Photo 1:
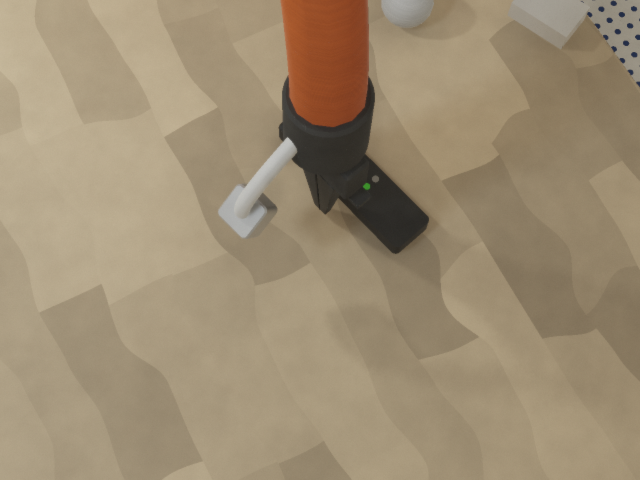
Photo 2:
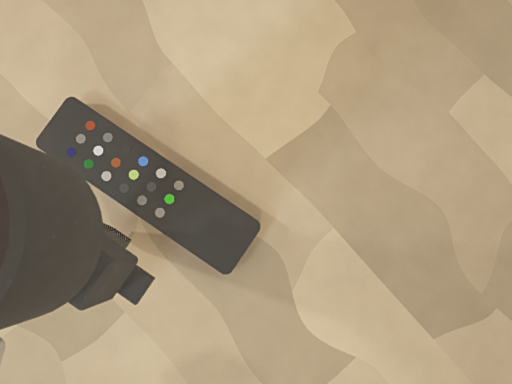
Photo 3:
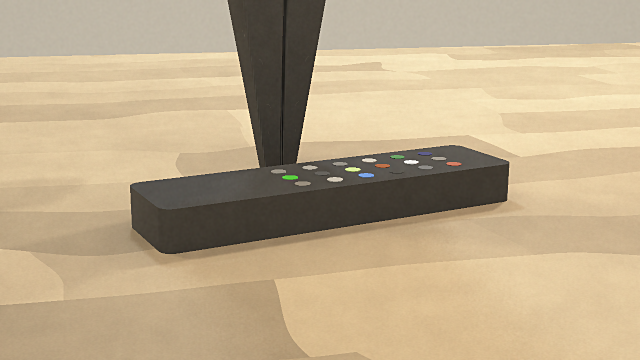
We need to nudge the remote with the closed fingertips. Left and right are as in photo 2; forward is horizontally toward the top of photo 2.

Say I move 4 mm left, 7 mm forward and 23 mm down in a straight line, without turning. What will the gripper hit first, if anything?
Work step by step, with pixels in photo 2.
Path of the gripper's tip: (120, 238) to (123, 229)
Height above the table: 9 mm to -14 mm
After 10 mm, a finger hits the table at (118, 237).
Answer: The table
